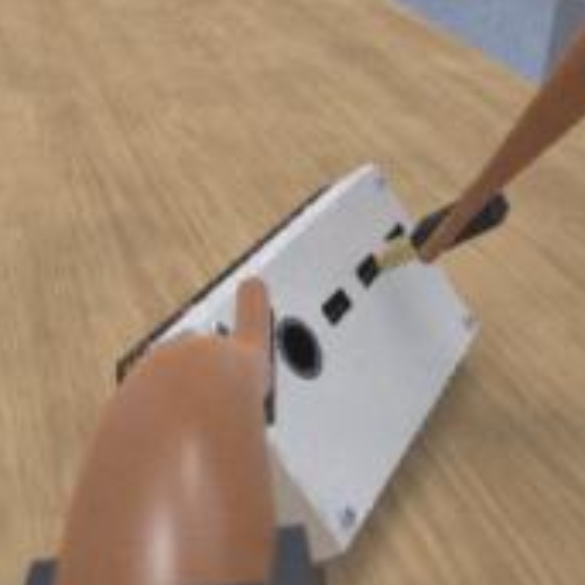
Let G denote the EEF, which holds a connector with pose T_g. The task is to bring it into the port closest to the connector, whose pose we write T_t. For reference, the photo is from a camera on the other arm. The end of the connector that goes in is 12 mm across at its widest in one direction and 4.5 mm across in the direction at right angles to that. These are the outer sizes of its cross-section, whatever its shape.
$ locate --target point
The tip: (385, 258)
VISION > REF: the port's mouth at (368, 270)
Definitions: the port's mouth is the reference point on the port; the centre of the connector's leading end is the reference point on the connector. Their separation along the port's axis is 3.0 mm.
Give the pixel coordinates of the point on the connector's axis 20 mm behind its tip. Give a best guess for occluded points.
(447, 227)

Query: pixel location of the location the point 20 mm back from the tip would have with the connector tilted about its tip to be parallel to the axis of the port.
(445, 225)

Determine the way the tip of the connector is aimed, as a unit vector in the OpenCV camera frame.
[-0.75, 0.33, 0.57]

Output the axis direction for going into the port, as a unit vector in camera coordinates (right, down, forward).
[-0.72, 0.35, 0.60]

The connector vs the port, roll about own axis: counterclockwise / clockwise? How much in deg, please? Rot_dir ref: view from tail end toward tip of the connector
Can't tell exactly from this view: probably between 26° clockwise and 9° counterclockwise. I'd look again from closer, or from another side.

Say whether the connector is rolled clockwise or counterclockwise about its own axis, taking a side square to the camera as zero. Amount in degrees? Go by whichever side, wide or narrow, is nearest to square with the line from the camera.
Hard to tell from this view: somewhere between 17° clockwise and 19° counterclockwise. I'd look again from closer, or from another side.

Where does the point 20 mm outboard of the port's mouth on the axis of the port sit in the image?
(429, 238)

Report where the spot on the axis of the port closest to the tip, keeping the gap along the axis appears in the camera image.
(377, 265)

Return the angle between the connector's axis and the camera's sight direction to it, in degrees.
63

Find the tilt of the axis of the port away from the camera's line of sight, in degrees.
60

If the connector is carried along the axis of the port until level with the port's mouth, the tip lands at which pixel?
(376, 262)

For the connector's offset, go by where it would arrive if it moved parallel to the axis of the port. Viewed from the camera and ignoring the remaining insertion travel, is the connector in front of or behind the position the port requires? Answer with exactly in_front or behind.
behind

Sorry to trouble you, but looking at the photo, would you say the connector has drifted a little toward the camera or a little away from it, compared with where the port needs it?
away

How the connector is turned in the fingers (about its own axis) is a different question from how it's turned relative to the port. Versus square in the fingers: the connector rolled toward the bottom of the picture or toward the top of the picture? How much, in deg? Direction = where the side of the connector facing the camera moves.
Can't tell exactly from this view: probably between 26° up and 10° down. A closer look or another angle would help.
